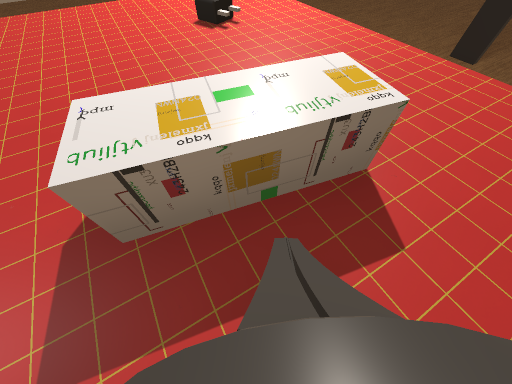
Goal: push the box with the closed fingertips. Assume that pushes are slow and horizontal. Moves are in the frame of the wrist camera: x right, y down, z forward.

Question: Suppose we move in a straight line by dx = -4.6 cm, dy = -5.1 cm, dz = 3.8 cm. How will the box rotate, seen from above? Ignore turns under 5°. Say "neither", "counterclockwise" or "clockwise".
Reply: clockwise
